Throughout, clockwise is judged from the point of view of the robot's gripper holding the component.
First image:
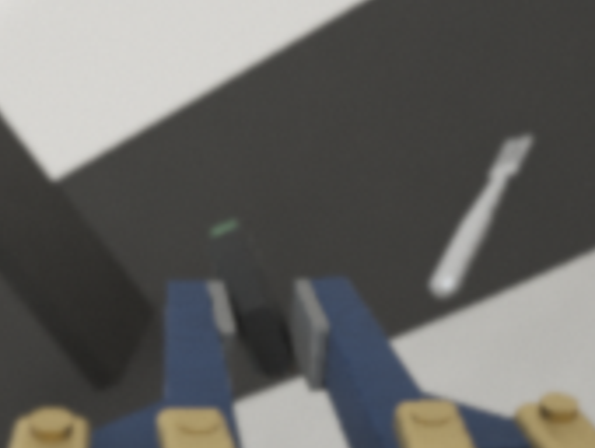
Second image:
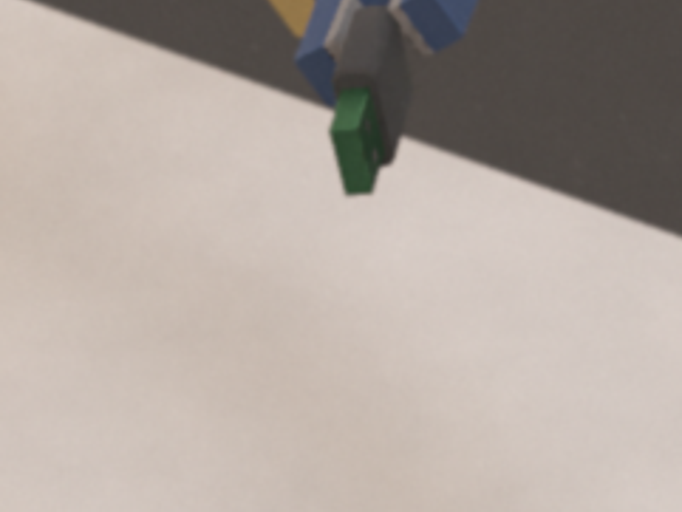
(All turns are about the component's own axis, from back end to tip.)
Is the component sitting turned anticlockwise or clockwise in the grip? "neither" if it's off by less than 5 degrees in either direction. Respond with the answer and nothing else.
anticlockwise
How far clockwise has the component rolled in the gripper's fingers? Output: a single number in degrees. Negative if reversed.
-23
